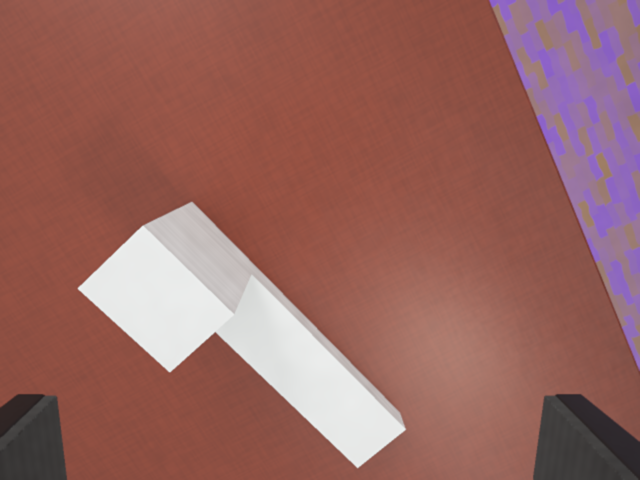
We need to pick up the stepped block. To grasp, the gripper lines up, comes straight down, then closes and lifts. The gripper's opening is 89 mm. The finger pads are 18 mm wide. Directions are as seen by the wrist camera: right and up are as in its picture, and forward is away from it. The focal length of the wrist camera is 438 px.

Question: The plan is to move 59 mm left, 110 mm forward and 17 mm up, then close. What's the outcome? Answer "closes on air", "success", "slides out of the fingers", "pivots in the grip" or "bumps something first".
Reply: success

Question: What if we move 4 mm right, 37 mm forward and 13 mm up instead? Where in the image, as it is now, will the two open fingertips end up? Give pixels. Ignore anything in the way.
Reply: (157, 328) and (483, 330)

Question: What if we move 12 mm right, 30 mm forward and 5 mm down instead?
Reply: (179, 404) and (525, 404)

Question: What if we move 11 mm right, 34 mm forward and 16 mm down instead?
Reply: (180, 439) and (514, 438)
